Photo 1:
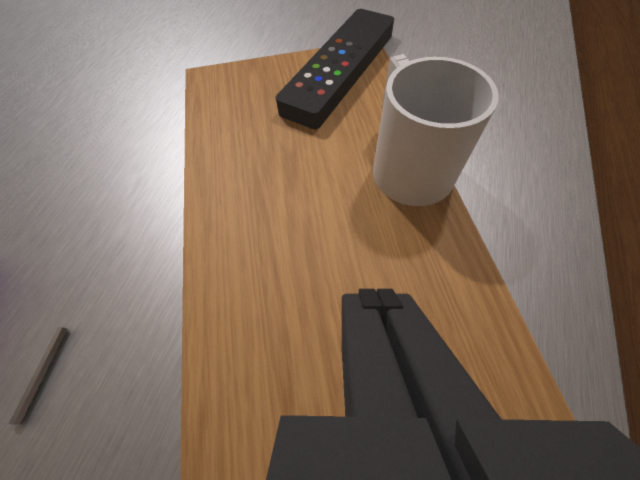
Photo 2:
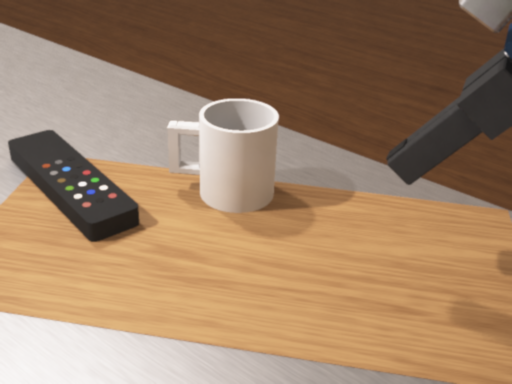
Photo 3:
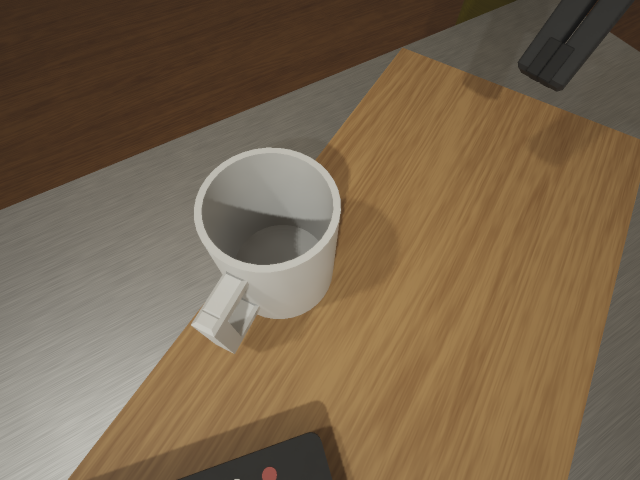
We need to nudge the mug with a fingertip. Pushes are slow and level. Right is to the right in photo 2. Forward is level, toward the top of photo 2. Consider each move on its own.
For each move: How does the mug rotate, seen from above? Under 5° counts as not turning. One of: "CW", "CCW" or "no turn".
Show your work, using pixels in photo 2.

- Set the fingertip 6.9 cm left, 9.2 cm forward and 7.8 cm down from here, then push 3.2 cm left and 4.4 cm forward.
Center of mass: (230, 159)
Path: (291, 189) to (255, 164)
Looking along the push, its line passes 3.7 cm right of the center of mass.
Pushing on the right turns it counterclockwise.
Answer: CCW

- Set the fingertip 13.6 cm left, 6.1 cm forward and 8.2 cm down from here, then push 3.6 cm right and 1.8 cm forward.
Center of mass: (230, 159)
Path: (215, 209) to (256, 200)
Looking along the push, its line passes 3.4 cm right of the center of mass.
Pushing on the right turns it counterclockwise.
Answer: CCW

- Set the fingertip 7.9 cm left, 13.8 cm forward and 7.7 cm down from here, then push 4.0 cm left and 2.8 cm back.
Center of mass: (230, 159)
Path: (278, 163) to (235, 176)
Looking along the push, its line passes 0.1 cm right of the center of mass.
That leaves almost no lever to turn it.
Answer: no turn
